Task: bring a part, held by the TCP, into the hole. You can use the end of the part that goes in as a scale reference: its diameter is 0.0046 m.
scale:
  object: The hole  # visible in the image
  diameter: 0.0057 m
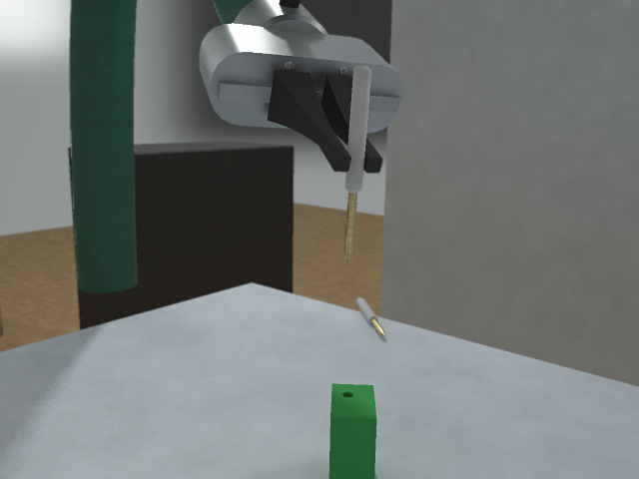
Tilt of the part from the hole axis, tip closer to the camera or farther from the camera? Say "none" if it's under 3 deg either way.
none

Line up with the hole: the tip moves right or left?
right

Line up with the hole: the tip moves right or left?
right

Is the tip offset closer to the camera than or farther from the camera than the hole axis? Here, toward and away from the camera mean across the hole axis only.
farther

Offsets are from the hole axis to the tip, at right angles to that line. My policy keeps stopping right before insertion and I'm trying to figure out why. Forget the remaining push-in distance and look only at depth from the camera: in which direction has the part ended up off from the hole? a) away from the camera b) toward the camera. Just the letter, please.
a

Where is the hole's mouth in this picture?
[347, 394]

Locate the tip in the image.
[347, 263]

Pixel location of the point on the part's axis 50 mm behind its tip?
[355, 166]

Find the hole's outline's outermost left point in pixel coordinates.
[342, 394]

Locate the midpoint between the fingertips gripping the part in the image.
[358, 165]

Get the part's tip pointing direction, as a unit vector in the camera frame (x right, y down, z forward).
[-0.07, 0.98, 0.19]

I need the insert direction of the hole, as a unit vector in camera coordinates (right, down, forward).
[-0.02, 0.98, 0.21]

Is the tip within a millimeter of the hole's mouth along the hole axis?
no

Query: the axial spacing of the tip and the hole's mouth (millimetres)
69.7 mm

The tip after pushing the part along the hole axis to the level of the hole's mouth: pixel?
[344, 389]
